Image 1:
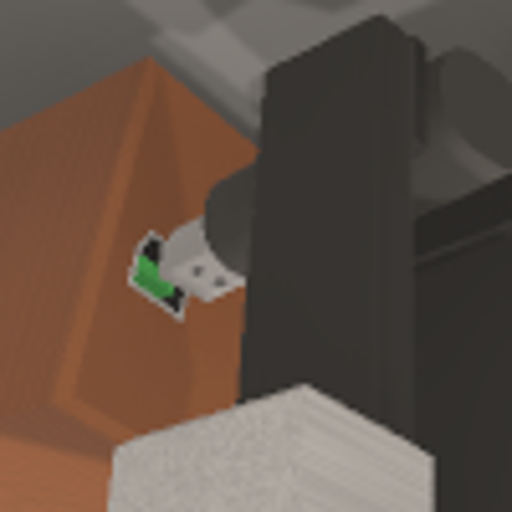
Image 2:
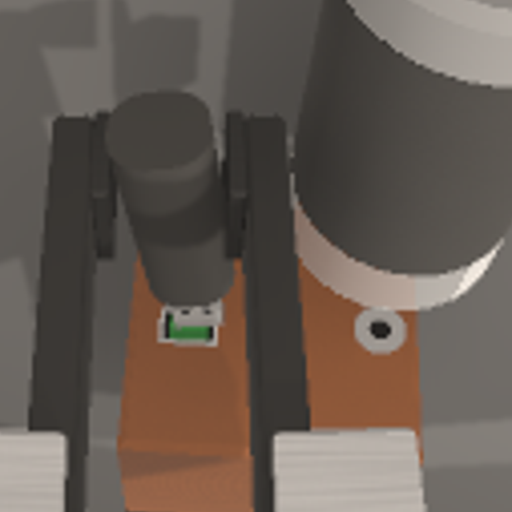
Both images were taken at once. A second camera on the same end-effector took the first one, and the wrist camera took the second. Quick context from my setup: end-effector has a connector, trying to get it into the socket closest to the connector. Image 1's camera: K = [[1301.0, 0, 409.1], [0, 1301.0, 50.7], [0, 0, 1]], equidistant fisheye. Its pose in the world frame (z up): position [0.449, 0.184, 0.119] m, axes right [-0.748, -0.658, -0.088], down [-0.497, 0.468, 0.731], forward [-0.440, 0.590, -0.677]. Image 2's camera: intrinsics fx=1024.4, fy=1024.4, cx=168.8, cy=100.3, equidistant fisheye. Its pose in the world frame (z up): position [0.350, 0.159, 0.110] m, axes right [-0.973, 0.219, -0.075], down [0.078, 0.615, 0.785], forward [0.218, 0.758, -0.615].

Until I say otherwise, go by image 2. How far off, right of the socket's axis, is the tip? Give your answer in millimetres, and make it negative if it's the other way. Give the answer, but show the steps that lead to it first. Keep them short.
Tip at (199, 307), socket at (189, 320)
Gap along the axis ≈ 2.1 mm
Pushed straight in, it lands at (199, 313)
Its miss has a component of 9.8 px right
Scale that way ≈ 5.85 px/mm
Offset = 9.8 / 5.85 = 1.7 mm
Answer: 1.7
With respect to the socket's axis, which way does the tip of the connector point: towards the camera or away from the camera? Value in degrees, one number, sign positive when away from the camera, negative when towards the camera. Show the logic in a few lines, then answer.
Tip at (199, 307)
50 mm back along its center line: (158, 131)
If it were straight, that would be at (207, 133)
The difference has a component of 2.4 px away from the camera
At about 6.24 px/mm, that's 2.4 / 6.24 = 0.4 mm
Its back end leans asin(0.4 / 50) = 0° that way
Answer: 0
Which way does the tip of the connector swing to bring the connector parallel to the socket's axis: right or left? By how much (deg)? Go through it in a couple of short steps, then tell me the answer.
Tip at (199, 307)
50 mm back along its center line: (158, 131)
If it were straight, that would be at (207, 133)
The difference has a component of 48.6 px left
At about 7.75 px/mm, that's 48.6 / 7.75 = 6.3 mm
Its back end leans asin(6.3 / 50) = 7° that way, so its tip points right
Answer: 7 deg left
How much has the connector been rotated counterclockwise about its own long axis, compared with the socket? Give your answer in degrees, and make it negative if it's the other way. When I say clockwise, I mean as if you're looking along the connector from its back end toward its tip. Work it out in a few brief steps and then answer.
Across its tip, its midline runs from (176, 309) to (222, 306)
Matched to the socket, that would run from (176, 307) to (222, 307)
So it's rolled about 4° counterclockwise
Answer: 4
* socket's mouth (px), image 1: (162, 272)
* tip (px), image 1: (184, 265)
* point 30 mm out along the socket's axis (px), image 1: (345, 206)
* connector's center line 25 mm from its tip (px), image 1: (318, 196)
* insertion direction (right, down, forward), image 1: [-0.80, 0.35, 0.48]
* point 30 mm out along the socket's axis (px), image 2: (191, 230)
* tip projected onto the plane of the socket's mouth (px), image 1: (173, 269)
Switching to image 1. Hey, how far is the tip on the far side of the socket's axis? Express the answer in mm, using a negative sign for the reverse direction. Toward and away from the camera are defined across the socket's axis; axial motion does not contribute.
2.2
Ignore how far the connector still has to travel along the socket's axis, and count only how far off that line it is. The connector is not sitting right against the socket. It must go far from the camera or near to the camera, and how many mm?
Near to the camera, by 2.2 mm.
